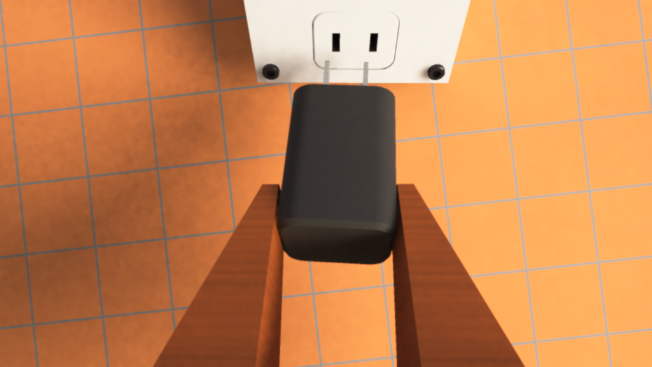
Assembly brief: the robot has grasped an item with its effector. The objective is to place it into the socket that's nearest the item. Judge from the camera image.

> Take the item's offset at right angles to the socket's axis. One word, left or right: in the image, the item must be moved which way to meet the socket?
right

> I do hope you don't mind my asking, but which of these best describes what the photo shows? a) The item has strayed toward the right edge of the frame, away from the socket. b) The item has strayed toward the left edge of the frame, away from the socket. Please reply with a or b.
b

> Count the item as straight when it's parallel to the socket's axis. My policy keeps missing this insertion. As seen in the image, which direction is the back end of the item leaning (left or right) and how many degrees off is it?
Left, 3 degrees

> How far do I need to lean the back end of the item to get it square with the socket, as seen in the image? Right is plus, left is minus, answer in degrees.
3°

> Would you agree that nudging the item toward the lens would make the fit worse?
No

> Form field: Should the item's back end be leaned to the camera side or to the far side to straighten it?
The back end should be leaned 7° to the camera side.

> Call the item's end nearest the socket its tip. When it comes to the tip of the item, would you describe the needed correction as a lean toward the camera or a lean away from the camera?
Away
